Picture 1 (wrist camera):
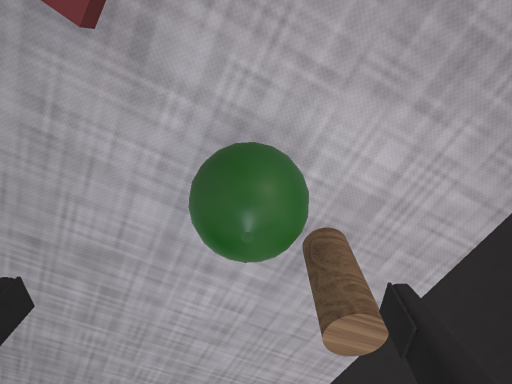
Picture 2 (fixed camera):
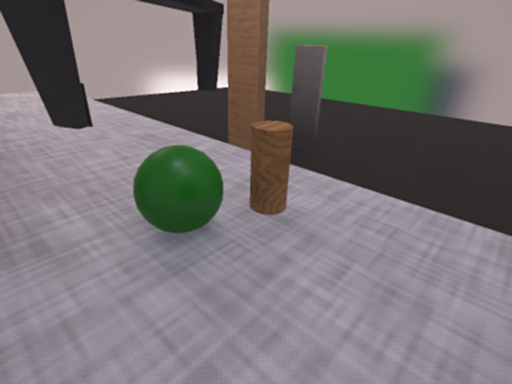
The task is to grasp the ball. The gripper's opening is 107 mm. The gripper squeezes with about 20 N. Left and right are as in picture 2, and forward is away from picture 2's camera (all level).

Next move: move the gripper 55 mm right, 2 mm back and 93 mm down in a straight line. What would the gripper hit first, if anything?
The cylinder
